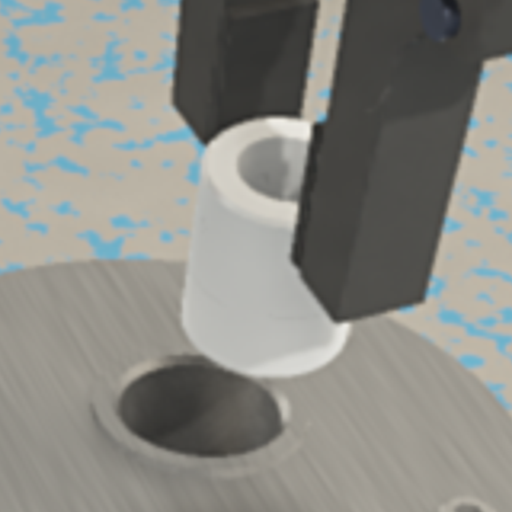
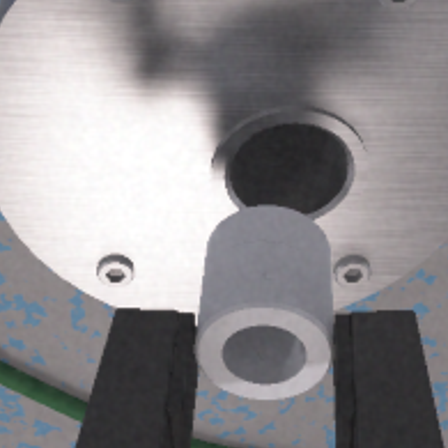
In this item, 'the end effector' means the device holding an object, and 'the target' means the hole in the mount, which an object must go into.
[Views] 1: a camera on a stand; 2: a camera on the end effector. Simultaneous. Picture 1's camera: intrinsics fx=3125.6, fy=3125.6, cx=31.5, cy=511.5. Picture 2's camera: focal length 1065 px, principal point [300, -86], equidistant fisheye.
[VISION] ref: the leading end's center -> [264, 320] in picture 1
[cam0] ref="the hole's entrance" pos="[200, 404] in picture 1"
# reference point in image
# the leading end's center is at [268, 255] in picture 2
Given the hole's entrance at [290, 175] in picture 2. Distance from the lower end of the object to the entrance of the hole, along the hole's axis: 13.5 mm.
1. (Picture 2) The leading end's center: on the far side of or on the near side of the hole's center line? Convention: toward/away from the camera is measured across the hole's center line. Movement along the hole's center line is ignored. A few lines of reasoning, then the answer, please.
Picture 2: leading end at [268, 255], hole at [290, 175]
Picture 1: leading end at [264, 320], hole at [200, 404]
Let g be the gap along the axis, d the offset away from picture 2's camera, and s the offset to the right in picture 2
s ≈ -5.2 mm
In picture 2 it looks 10.8 mm out along the axis: 0.62 g + 0.79 d + 0.02 s = 10.8
In picture 1 it looks 5.8 mm across the axis (right is positive): 0.79 d - 0.61 s = 5.8
Solving: g = 13.3 mm, d = 3.3 mm
=> far side

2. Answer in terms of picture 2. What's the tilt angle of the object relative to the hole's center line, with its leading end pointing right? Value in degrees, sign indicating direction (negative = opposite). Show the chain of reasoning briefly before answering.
Leading end at [268, 255]
20 mm back along its center line: [264, 350]
If it were straight, that would be at [284, 355]
The difference has a component of 18.3 px left
At about 7.73 px/mm, that's 18.3 / 7.73 = 2.4 mm
Its rear end leans asin(2.4 / 20) = 7° that way, so its leading end points right
=> 7

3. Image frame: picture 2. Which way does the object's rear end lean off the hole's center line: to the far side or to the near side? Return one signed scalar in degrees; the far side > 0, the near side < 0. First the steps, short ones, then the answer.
If it were straight, the object would be seen about 42° from end-on
It's seen about 39° from end-on
Its rear end leans 42 - 39 = 3° to the near side, so its leading end points to the far side
=> -3

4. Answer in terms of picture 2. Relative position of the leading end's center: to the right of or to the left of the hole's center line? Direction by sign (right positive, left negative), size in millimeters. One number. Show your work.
Leading end at [268, 255], hole at [290, 175]
Gap along the axis ≈ 13.5 mm
Pushed straight in, it lands at [259, 197]
Its miss has a component of 33.8 px left
Scale that way ≈ 6.51 px/mm
Offset = 33.8 / 6.51 = 5.2 mm
=> -5.2
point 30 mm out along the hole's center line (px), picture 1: [227, 174]
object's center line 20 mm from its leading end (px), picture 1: [287, 176]
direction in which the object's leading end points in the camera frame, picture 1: [-0.07, 0.71, 0.70]
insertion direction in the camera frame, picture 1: [-0.06, 0.80, 0.60]
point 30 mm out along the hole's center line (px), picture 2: [317, 312]
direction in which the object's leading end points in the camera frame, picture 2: [0.00, -0.35, 0.94]
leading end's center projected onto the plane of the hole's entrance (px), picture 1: [251, 421]

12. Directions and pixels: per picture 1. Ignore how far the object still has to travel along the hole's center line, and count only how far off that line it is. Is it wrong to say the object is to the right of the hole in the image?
No
